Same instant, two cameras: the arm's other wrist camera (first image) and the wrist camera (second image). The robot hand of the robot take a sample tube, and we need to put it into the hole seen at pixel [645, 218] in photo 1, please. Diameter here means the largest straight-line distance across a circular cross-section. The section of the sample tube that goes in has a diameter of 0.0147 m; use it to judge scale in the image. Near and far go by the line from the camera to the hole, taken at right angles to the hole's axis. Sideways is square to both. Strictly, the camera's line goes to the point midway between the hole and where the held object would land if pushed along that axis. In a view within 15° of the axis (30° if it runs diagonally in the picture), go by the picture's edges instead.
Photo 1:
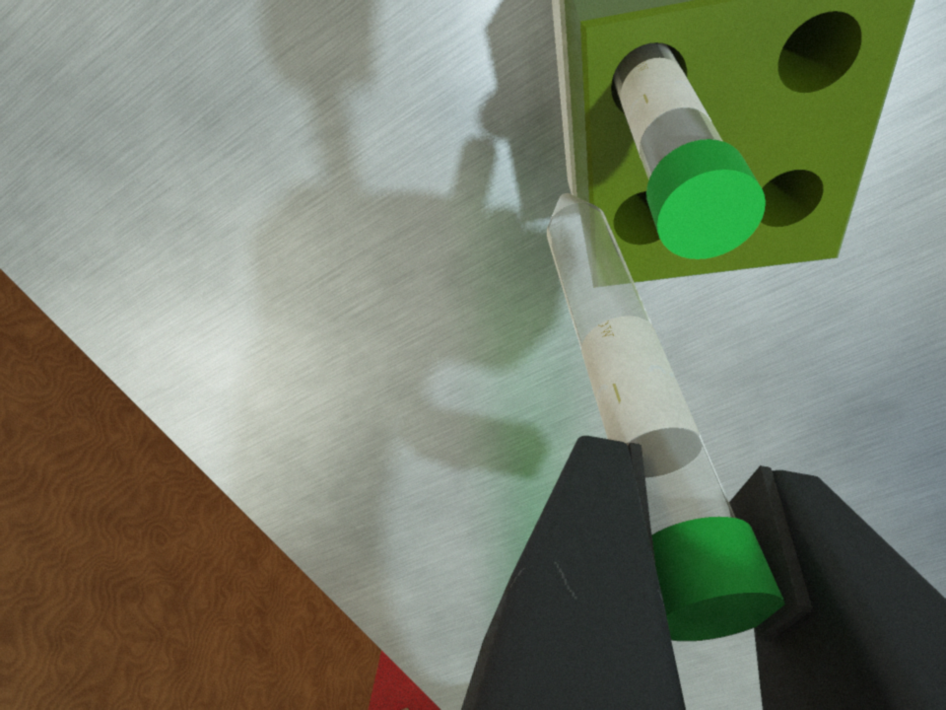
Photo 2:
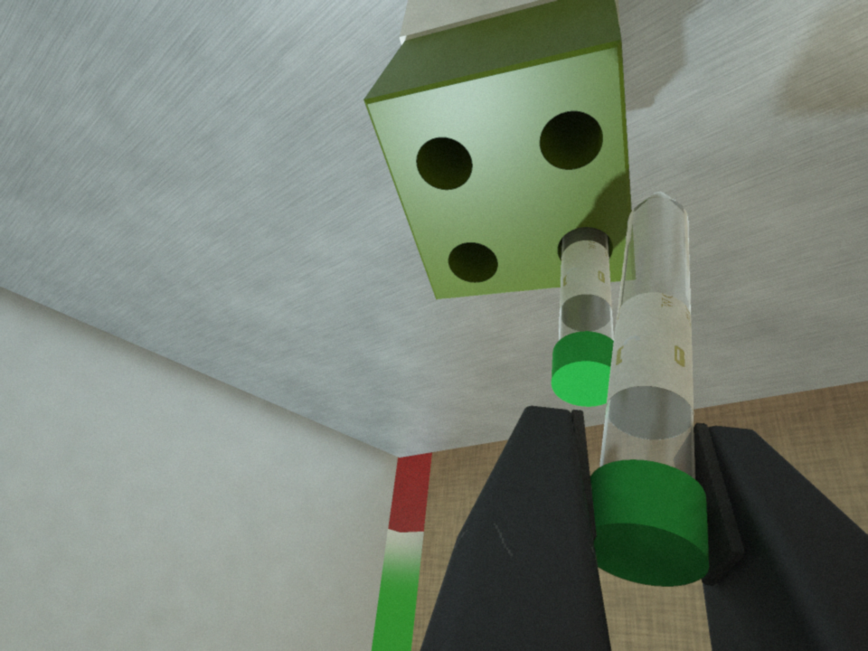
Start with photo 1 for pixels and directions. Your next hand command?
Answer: Swing the sample tube's tail end 6° left and 4° toward the camera, pivoting on its tip. Shift the sample tube 19.0 mm right and 19.9 mm away from the camera. Then slide it straight in.
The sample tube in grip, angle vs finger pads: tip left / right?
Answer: Left
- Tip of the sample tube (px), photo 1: (565,199)
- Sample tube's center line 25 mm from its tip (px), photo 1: (587,258)
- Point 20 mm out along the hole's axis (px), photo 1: (658,261)
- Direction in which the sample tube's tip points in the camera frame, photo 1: [-0.09, -0.72, 0.69]
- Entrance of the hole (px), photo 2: (570,141)
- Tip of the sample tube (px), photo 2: (658,197)
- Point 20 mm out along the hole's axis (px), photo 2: (569,175)
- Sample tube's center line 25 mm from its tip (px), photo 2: (656,247)
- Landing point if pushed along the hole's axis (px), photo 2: (655,179)
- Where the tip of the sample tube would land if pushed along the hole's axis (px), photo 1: (562,179)
